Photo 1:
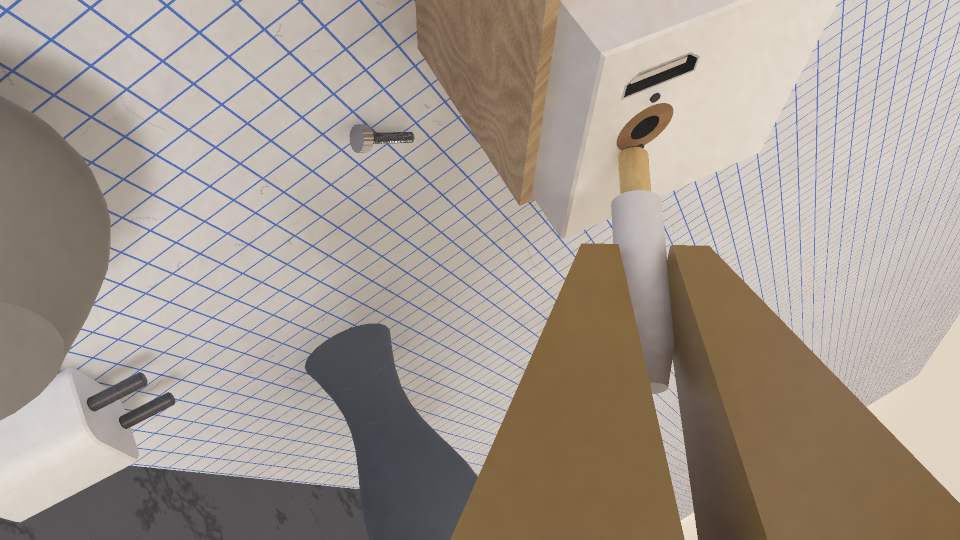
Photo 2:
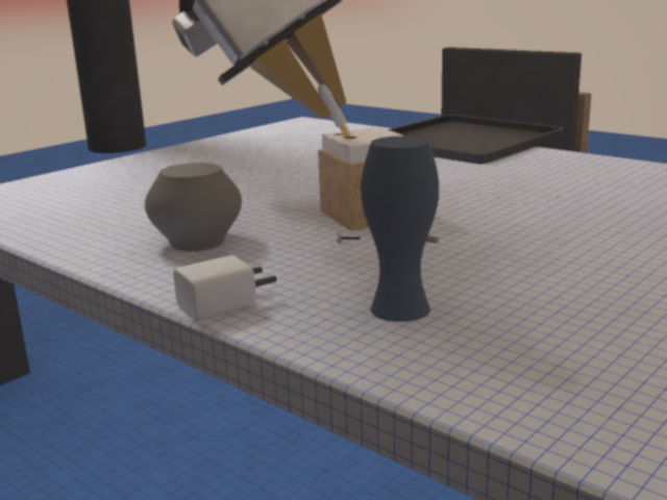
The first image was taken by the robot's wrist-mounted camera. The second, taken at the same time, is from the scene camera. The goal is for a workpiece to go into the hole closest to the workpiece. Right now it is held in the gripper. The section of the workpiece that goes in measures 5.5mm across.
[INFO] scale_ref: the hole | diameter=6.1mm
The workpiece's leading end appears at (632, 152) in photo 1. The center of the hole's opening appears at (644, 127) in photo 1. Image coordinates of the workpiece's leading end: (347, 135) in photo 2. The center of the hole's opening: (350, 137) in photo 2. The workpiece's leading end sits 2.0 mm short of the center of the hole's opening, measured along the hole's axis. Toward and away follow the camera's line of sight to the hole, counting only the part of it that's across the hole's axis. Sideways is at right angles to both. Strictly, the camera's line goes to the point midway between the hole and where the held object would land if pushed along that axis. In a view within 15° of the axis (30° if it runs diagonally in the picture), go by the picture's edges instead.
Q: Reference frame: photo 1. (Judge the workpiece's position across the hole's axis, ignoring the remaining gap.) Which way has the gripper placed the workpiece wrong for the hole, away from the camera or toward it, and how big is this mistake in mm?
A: Away from the camera, 1 mm.

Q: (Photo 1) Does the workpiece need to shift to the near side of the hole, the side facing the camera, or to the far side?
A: near

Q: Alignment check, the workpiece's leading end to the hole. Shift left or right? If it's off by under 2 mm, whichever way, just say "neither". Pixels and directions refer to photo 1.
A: Right

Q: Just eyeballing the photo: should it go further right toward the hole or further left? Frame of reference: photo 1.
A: It should go further right.

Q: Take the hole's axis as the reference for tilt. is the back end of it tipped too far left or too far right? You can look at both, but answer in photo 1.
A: left

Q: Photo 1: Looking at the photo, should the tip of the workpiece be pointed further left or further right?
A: It should be pointed further left.
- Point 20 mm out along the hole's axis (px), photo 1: (708, 209)
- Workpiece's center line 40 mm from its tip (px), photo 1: (647, 356)
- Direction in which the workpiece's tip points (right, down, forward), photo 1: [0.02, -0.89, 0.45]
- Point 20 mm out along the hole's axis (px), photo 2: (349, 111)
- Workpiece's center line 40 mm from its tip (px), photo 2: (324, 92)
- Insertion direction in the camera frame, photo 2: [0.03, 0.94, 0.34]
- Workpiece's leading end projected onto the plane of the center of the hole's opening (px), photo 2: (347, 138)
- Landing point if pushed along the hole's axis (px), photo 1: (627, 144)

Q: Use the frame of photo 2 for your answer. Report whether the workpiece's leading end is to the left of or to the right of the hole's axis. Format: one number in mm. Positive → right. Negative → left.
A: -2

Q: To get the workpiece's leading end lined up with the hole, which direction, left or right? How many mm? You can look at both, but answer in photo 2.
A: Right, 2 mm
